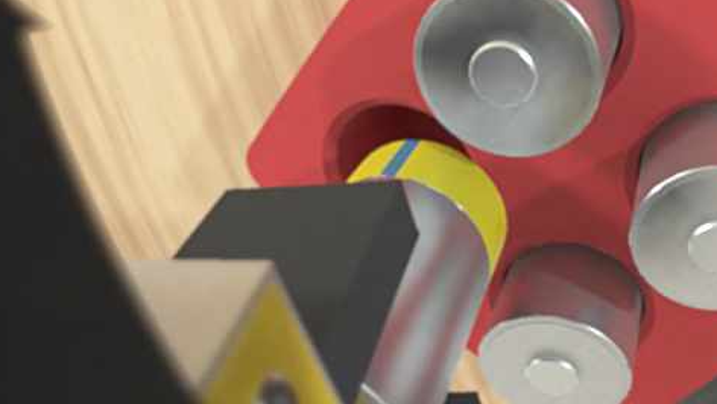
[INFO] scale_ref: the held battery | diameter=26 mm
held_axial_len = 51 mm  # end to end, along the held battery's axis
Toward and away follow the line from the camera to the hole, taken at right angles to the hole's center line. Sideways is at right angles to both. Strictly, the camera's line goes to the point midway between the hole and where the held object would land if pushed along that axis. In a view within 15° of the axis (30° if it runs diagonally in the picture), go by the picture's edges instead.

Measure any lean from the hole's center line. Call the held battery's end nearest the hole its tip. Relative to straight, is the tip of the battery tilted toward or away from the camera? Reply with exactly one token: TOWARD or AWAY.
AWAY
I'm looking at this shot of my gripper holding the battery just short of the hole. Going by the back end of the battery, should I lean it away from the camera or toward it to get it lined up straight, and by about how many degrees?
Away from the camera, 5°
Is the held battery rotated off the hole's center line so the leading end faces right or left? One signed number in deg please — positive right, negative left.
0
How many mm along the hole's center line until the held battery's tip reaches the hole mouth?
11.7 mm
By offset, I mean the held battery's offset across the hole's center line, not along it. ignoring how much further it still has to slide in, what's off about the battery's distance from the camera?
it's too close
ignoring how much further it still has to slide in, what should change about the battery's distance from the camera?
make it farther
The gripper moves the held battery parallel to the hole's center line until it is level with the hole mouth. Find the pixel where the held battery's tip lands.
x=449, y=176
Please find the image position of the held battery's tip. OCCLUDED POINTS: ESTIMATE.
x=427, y=213
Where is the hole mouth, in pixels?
x=400, y=178
